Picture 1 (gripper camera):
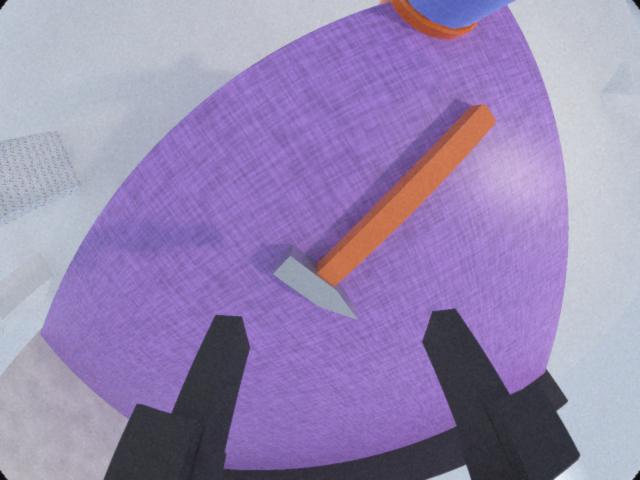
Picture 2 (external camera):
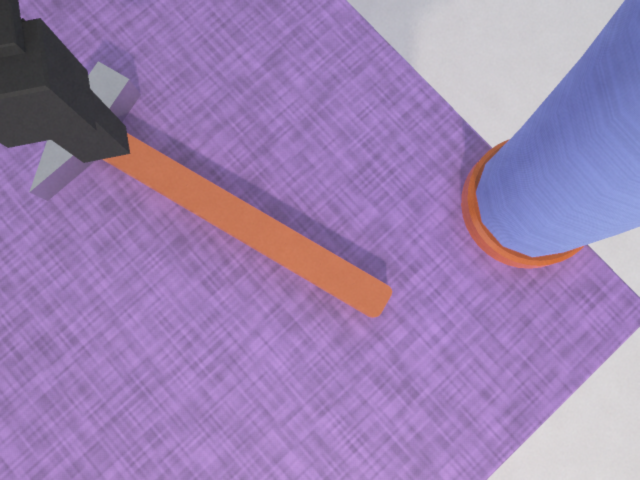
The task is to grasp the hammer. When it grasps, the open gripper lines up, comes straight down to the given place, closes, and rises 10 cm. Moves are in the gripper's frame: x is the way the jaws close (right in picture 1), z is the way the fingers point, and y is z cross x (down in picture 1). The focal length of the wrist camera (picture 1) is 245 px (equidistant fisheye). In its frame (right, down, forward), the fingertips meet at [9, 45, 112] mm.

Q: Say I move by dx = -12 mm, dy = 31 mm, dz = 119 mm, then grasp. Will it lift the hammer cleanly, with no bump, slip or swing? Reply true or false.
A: true

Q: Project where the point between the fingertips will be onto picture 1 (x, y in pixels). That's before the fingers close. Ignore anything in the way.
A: [315, 267]

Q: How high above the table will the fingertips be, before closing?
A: 11 mm

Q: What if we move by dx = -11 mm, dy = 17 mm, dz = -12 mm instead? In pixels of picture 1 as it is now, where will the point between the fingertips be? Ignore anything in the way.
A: [316, 373]

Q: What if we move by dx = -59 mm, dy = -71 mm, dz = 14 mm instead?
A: [205, 182]

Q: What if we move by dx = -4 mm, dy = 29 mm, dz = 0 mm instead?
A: [329, 368]

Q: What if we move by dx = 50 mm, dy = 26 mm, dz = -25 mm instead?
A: [435, 390]
